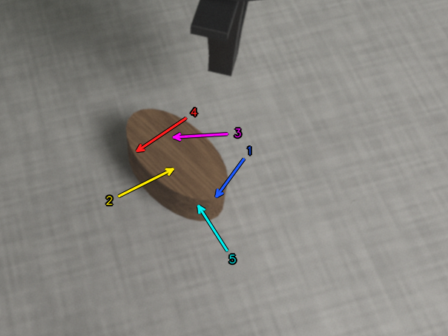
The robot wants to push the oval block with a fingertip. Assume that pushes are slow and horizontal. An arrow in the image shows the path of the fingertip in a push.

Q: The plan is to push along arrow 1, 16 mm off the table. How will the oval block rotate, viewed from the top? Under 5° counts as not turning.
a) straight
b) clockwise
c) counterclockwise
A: b
